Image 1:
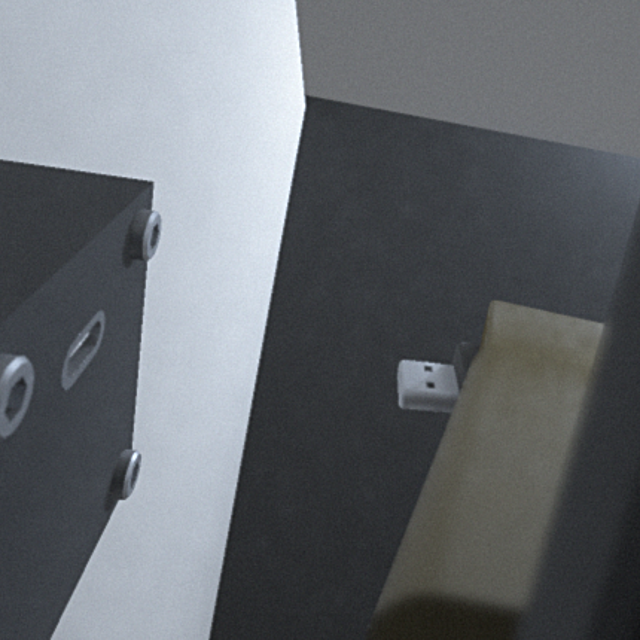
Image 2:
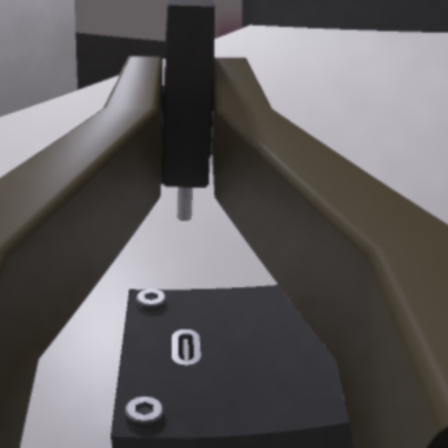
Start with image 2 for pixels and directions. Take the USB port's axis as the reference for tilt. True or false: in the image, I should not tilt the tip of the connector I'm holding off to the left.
True
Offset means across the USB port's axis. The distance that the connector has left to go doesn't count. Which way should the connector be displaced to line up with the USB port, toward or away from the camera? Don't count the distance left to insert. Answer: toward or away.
away
